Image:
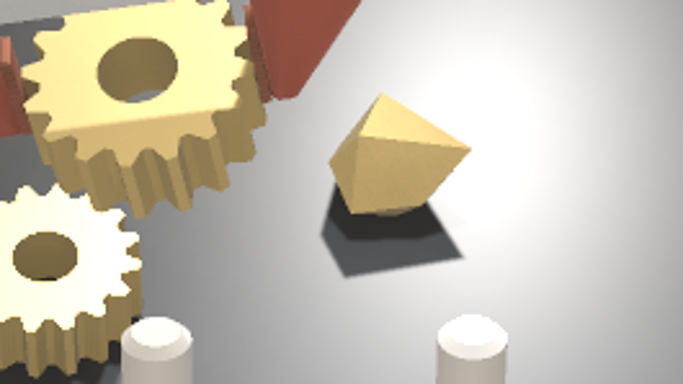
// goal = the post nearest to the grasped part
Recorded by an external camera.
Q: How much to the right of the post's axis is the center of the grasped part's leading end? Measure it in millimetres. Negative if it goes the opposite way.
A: 0.1
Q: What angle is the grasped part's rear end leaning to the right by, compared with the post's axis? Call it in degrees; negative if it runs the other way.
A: -9
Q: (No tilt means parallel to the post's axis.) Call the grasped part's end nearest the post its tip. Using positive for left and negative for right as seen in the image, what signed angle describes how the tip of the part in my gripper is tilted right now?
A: -9°
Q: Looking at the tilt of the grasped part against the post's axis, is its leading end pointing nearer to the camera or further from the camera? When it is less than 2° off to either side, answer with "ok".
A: Further
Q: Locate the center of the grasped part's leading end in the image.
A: (152, 122)
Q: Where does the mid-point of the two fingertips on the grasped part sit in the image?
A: (147, 105)
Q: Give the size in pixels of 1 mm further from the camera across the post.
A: 3.2
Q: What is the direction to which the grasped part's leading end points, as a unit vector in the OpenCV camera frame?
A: [0.09, 0.59, 0.80]
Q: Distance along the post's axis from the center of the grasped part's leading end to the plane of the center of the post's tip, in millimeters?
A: 47.1 mm
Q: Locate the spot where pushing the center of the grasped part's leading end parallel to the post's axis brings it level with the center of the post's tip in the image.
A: (156, 331)
